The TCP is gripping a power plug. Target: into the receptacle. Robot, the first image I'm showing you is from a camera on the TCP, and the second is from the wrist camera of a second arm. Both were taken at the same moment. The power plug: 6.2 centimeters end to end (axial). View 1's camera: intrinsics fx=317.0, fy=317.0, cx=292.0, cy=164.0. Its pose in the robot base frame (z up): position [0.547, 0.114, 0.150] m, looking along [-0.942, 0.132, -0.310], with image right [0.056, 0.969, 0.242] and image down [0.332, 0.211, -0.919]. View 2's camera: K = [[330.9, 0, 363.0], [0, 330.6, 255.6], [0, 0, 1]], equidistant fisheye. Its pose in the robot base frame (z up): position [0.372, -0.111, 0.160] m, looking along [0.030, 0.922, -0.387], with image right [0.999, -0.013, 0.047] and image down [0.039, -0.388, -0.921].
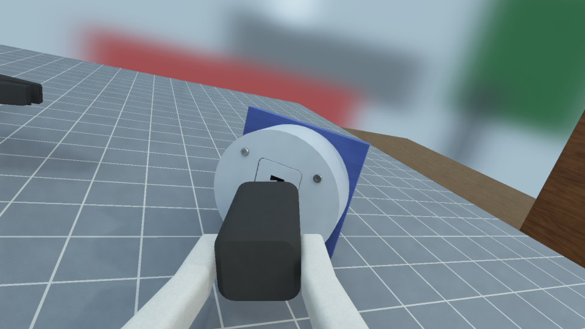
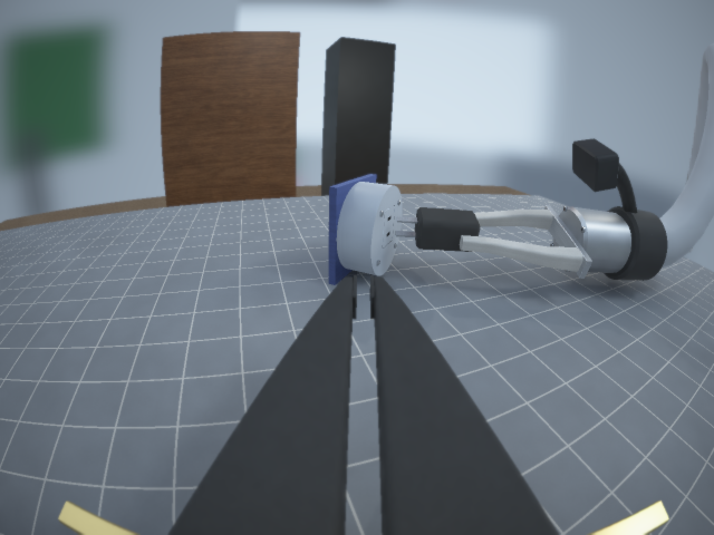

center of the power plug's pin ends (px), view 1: (270, 193)
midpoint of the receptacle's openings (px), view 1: (274, 191)
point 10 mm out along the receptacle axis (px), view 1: (266, 197)
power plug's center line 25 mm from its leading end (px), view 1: (266, 216)
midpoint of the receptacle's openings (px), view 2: (388, 226)
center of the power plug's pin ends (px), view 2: (396, 226)
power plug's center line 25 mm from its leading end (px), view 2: (428, 228)
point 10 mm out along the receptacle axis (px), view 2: (401, 228)
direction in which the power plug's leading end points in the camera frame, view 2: [-1.00, -0.05, 0.03]
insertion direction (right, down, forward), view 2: [-0.92, -0.19, 0.35]
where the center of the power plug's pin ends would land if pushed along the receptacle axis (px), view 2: (389, 225)
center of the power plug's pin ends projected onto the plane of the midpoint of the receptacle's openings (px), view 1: (275, 190)
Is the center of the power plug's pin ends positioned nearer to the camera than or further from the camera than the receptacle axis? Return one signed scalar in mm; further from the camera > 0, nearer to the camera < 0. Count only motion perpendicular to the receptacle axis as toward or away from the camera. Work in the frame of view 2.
0
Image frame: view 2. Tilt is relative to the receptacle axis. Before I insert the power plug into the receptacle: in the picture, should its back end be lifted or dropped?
Dropped
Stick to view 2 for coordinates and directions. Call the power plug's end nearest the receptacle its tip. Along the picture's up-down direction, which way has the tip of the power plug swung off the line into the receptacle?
Downward
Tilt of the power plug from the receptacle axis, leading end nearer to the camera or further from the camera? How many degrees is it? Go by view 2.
19° nearer
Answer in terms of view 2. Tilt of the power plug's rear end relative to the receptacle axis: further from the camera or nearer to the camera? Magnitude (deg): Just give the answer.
19° further
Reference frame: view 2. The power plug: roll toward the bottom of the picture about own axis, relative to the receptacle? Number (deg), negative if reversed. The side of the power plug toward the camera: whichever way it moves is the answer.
14
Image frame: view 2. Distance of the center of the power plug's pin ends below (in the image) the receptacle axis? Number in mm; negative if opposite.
-1
